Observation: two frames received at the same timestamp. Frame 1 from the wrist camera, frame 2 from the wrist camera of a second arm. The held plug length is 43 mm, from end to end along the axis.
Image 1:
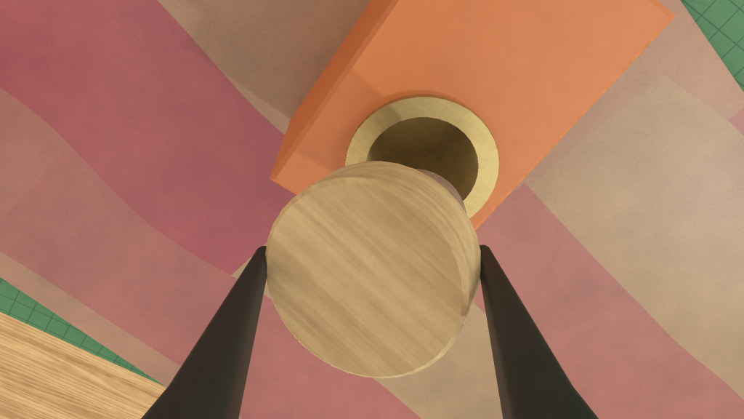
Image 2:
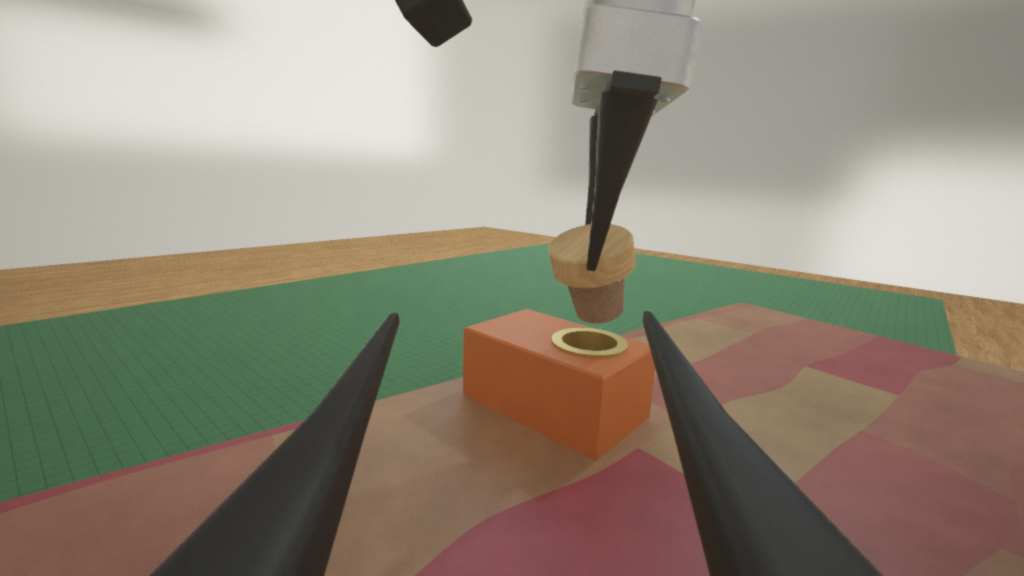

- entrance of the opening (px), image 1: x=421, y=169
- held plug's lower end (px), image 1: x=417, y=217
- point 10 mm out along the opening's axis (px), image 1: x=423, y=186
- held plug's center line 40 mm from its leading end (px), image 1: x=364, y=278
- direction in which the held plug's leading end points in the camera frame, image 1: [0.33, -0.30, 0.90]
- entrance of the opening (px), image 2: x=589, y=340
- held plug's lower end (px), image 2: x=599, y=309
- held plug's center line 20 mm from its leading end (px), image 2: x=595, y=278
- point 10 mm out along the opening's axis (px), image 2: x=590, y=323
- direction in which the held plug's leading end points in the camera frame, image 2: [0.20, 0.84, 0.50]
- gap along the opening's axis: 19 mm
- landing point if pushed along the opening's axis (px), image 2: x=596, y=341
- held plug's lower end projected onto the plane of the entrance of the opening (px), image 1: x=415, y=182
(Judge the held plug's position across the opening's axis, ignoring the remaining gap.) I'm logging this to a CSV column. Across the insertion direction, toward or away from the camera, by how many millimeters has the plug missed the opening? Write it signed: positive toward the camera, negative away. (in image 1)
-4
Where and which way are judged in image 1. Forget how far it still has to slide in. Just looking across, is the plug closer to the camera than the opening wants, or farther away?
farther away
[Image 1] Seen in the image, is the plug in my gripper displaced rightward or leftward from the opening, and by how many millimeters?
Leftward, 2 mm
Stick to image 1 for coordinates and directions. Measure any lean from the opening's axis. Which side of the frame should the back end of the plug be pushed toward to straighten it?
Right
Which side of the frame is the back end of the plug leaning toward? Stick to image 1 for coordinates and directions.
Left
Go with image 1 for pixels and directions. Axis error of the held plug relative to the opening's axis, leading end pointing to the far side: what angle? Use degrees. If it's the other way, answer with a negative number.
14
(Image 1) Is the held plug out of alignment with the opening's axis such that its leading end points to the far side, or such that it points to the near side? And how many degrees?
far side, 14°
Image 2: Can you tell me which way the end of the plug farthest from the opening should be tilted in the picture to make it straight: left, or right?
Right
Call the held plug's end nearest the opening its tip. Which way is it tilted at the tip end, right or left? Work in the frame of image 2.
right
